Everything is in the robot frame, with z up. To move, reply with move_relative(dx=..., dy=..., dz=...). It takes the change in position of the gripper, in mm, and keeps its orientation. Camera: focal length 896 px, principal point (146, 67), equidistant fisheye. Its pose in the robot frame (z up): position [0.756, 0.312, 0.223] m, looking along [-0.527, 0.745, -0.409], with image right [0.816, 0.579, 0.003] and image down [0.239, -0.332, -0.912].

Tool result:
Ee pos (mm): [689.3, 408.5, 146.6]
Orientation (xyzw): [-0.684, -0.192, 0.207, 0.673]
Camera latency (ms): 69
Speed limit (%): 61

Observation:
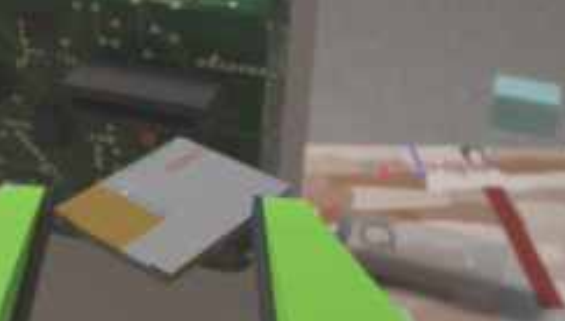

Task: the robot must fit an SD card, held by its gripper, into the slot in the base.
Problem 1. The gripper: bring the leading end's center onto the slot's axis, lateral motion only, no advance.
move_relative(dx=-21.8, dy=-5.6, dz=2.2)
